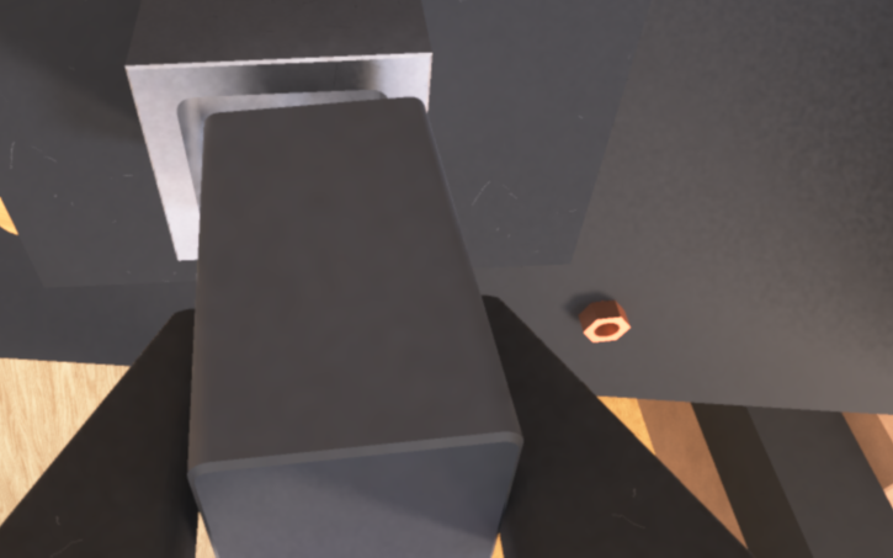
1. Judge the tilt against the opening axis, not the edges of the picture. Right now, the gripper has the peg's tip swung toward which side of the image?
Left

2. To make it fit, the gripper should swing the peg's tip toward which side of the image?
Right

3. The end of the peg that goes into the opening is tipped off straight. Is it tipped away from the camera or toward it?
away

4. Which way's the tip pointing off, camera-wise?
Away from the camera.

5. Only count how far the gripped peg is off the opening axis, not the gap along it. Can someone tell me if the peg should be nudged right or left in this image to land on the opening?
It should be nudged left.

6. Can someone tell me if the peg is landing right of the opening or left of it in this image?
It's landing right of it.

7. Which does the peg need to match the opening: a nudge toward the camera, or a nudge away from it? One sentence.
It needs a nudge away from the camera.
